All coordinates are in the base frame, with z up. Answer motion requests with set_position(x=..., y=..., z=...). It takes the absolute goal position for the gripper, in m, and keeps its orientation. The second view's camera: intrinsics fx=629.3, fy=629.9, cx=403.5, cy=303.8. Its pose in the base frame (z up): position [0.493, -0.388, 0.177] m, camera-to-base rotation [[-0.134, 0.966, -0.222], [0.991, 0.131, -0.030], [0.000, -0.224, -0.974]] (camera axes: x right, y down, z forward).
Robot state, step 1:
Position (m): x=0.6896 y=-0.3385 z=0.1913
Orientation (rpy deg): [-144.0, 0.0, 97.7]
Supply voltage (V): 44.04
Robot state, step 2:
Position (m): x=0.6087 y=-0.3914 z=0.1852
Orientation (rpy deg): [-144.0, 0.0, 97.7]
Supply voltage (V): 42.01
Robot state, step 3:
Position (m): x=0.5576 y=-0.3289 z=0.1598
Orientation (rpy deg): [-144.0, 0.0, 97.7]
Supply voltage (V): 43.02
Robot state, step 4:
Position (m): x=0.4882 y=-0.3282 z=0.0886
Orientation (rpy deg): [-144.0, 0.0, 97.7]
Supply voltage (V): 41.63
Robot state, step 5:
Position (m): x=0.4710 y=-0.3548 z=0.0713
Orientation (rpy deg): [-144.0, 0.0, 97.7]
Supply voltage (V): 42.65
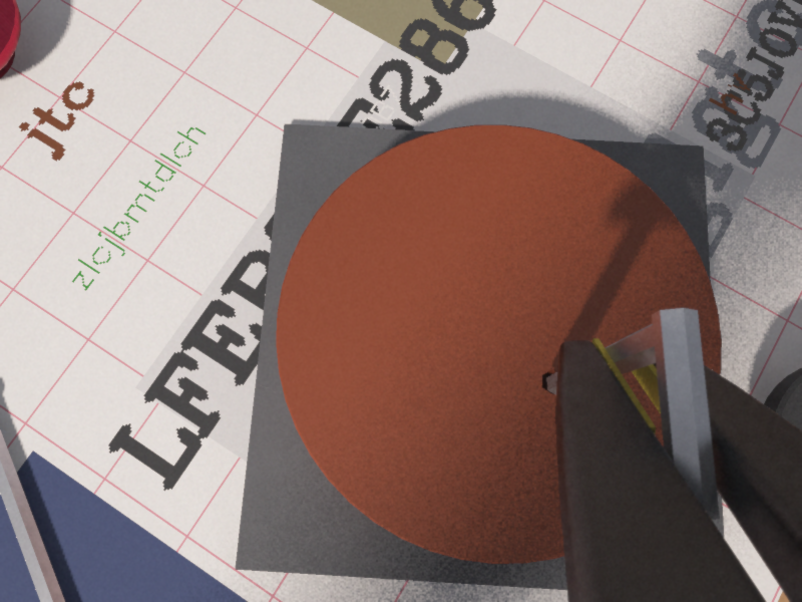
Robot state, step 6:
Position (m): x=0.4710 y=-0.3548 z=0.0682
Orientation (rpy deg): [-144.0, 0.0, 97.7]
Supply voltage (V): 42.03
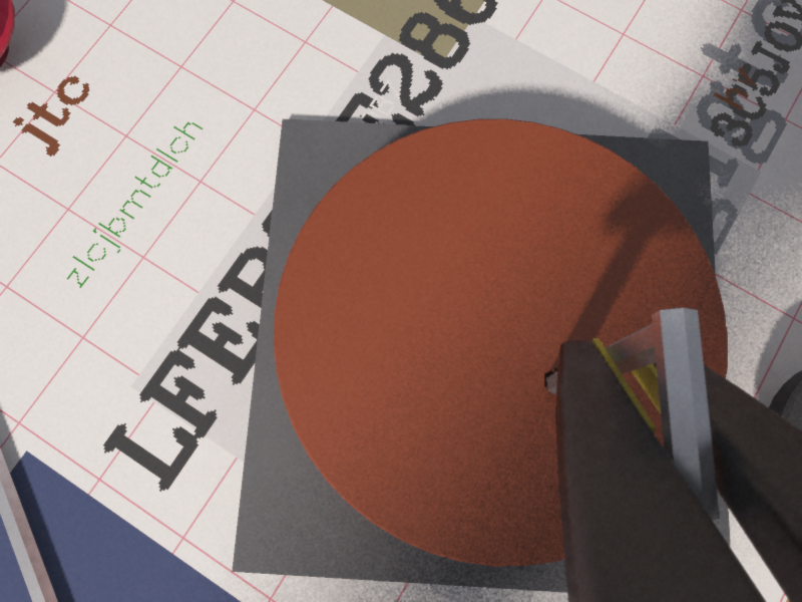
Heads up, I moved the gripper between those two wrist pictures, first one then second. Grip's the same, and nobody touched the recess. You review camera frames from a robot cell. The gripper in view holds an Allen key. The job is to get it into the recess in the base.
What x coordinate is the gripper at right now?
0.4710 m
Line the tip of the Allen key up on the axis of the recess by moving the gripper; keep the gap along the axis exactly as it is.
set_position(x=0.4699, y=-0.3548, z=0.0682)
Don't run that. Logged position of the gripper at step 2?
x=0.6087 y=-0.3914 z=0.1852
